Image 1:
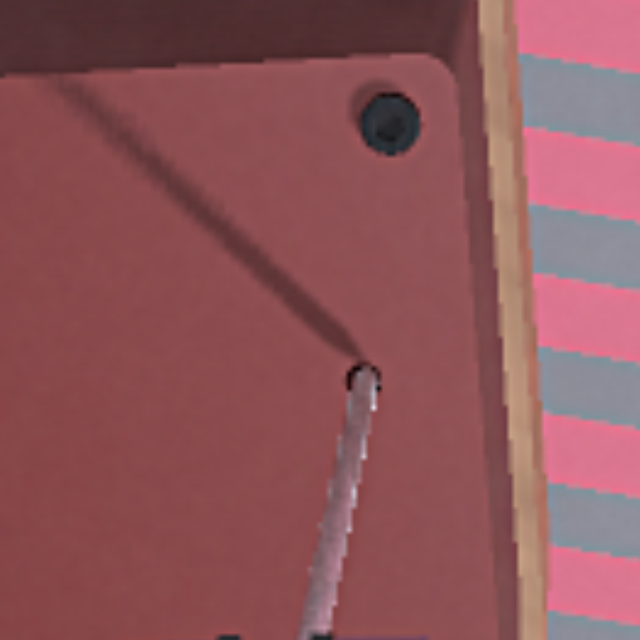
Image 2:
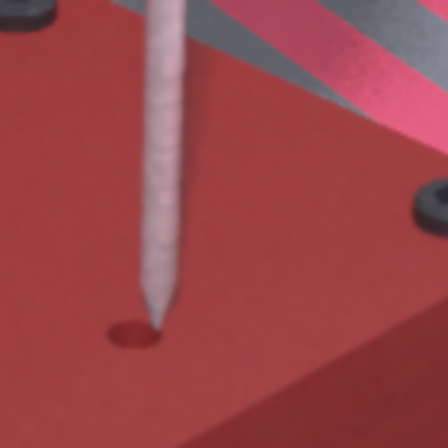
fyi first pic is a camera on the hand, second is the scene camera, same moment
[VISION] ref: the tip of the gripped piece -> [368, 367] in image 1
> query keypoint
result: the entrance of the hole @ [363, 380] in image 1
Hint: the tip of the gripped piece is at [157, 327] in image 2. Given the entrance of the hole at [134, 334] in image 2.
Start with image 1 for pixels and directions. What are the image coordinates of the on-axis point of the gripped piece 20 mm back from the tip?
[346, 469]

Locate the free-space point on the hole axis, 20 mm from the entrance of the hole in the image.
[341, 484]

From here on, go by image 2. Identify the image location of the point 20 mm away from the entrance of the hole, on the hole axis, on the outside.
[141, 12]

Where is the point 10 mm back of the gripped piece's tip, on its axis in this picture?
[161, 170]

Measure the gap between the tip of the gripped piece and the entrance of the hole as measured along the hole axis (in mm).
0.2

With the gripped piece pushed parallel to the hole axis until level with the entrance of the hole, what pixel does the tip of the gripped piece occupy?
[157, 329]

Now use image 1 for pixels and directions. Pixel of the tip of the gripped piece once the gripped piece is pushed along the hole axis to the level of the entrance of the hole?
[368, 366]

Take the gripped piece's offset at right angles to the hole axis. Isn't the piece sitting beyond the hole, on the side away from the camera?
No
